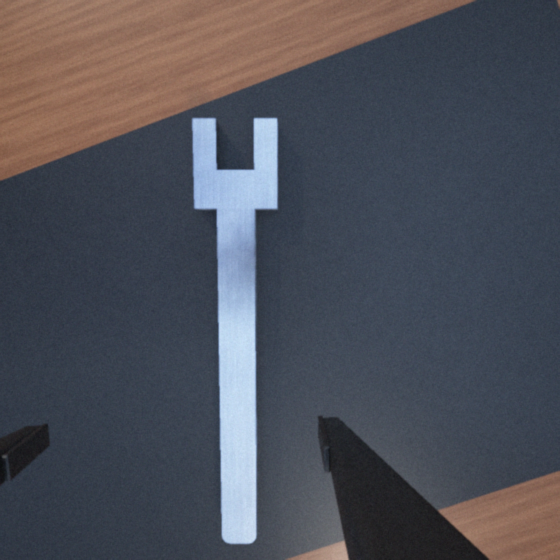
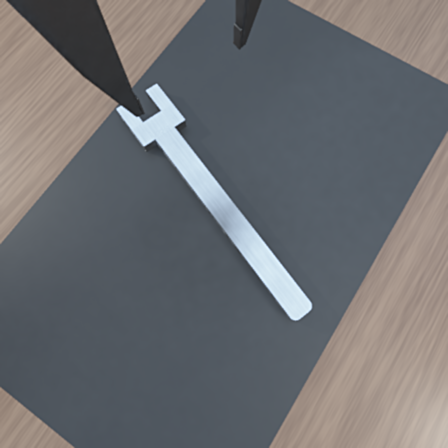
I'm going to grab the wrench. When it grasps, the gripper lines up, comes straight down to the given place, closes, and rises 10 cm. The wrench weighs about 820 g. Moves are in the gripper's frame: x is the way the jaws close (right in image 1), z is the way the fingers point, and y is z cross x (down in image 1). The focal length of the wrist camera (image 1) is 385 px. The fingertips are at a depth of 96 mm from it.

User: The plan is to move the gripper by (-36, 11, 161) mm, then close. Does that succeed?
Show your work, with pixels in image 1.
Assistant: Open fingertips: (141, 328) and (241, 325)
Their height above the table: 6 mm
Way in: a finger hits the wrench at (241, 324).
Answer: No

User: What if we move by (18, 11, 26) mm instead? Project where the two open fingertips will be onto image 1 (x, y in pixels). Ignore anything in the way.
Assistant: (156, 423) and (366, 417)

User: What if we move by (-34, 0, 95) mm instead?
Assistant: (94, 339) and (230, 335)

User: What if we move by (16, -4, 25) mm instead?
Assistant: (148, 380) and (362, 374)

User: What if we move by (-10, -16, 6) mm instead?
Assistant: (18, 365) and (274, 357)

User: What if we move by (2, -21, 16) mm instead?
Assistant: (84, 336) and (319, 329)

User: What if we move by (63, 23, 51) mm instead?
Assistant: (295, 419) and (468, 414)

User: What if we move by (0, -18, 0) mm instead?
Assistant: (43, 366) and (316, 357)

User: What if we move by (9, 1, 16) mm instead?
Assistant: (112, 408) and (343, 401)
